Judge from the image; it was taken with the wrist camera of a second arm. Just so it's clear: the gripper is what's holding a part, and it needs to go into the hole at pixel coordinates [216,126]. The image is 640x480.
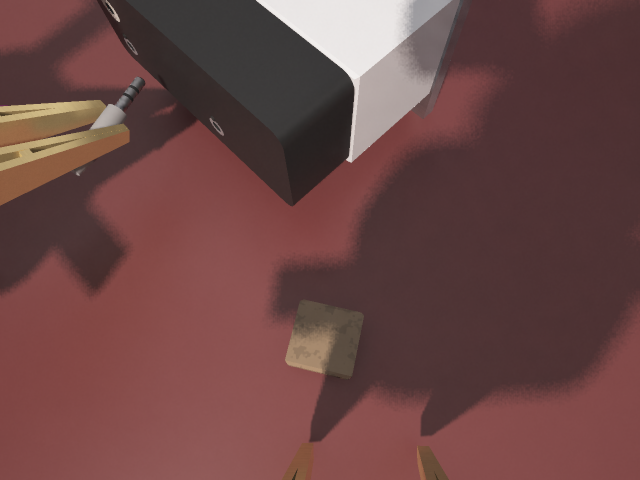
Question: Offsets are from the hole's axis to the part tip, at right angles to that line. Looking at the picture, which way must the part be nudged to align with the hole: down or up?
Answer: Down

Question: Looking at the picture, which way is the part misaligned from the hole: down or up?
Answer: Up

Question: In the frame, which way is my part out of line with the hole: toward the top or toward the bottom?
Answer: top

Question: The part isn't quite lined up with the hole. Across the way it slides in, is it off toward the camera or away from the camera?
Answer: away

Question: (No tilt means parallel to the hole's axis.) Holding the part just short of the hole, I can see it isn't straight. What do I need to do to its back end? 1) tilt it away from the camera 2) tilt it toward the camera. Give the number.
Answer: 1

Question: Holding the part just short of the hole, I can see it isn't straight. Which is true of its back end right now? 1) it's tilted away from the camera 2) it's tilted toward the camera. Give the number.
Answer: 2

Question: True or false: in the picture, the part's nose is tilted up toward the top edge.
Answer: True

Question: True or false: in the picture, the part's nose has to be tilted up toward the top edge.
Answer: False
